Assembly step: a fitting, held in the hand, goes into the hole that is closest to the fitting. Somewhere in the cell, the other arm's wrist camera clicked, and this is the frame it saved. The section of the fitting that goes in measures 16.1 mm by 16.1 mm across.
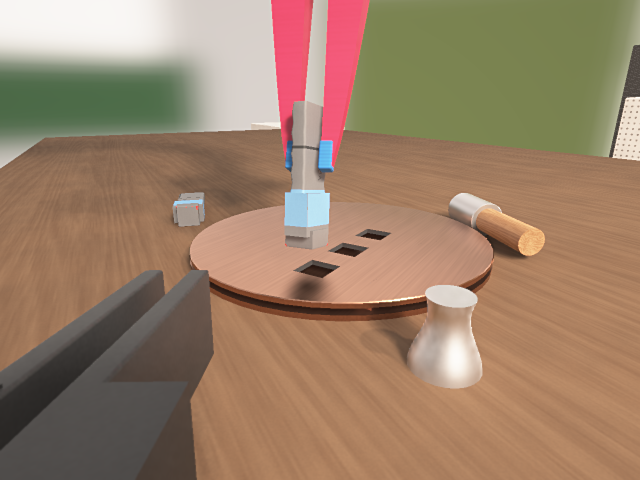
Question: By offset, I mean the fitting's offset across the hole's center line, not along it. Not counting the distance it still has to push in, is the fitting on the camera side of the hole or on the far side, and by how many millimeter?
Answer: On the far side, 4 mm.
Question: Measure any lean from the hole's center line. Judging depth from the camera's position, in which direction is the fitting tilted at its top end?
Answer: Away from the camera's position
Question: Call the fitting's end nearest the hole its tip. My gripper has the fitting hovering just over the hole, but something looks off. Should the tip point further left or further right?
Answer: Further right.
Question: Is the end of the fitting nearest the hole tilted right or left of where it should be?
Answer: left
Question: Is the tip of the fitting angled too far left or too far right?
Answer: Too far left
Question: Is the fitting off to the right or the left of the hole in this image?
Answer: The left
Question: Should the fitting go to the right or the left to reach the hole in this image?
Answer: The right
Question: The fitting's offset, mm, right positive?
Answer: -5 mm
